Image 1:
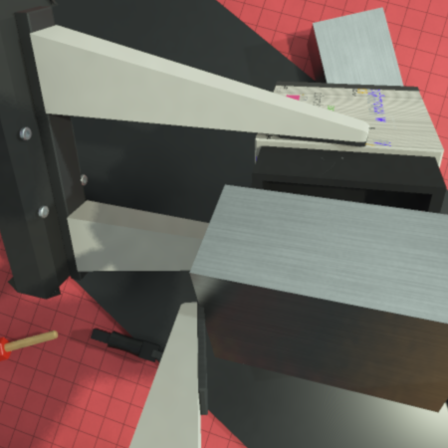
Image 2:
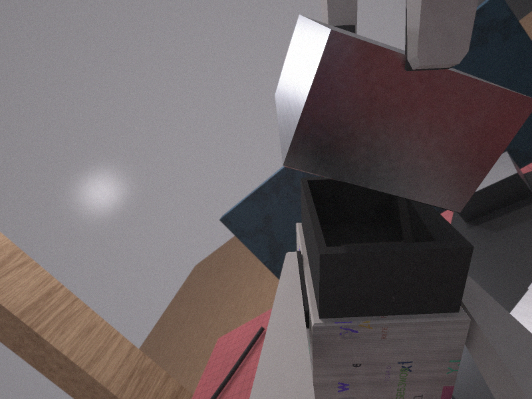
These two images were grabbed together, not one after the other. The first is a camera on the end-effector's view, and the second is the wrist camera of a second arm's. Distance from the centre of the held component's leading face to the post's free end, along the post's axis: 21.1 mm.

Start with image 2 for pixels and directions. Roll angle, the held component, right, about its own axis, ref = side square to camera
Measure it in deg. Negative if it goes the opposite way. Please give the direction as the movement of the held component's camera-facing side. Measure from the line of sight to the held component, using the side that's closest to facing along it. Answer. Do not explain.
20

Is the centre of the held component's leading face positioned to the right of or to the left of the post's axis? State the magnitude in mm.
Left, 7 mm

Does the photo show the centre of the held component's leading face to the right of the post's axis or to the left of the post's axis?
Left

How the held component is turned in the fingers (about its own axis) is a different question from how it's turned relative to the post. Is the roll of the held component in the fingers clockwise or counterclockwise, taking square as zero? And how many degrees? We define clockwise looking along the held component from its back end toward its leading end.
Counterclockwise, 6 degrees

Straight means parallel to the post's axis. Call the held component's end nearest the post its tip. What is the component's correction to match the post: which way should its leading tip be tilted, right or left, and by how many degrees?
Right, 21 degrees

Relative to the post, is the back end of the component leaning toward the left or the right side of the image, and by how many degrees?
Toward the right side, 21 degrees

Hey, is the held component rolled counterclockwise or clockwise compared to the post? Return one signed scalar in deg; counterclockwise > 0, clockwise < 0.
2

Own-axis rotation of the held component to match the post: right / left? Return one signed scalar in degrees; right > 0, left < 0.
-2

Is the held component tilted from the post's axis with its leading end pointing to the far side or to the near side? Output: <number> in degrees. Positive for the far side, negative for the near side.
1
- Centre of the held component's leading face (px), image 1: [340, 255]
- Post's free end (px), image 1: [337, 236]
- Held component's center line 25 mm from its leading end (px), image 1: [324, 338]
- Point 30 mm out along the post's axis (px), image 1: [336, 297]
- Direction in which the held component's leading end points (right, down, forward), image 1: [0.31, -0.77, 0.55]
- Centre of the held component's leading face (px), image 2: [346, 141]
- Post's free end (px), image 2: [367, 204]
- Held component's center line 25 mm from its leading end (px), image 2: [384, 55]
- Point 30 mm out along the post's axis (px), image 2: [373, 110]
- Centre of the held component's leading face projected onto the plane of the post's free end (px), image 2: [344, 205]
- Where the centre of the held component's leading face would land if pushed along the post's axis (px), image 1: [341, 215]

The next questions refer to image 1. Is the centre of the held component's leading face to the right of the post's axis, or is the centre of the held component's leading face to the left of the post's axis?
Right

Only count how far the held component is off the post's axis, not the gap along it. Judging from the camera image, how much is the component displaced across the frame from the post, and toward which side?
1 mm toward the right
